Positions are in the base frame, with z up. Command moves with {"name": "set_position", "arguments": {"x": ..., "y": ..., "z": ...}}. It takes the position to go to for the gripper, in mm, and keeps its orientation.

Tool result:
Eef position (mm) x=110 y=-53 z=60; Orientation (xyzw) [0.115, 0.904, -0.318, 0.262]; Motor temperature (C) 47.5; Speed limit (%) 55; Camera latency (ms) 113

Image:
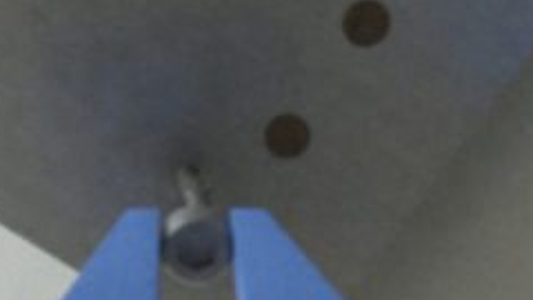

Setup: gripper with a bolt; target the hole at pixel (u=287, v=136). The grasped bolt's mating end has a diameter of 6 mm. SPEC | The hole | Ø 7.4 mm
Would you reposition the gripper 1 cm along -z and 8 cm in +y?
{"name": "set_position", "arguments": {"x": 110, "y": 27, "z": 50}}
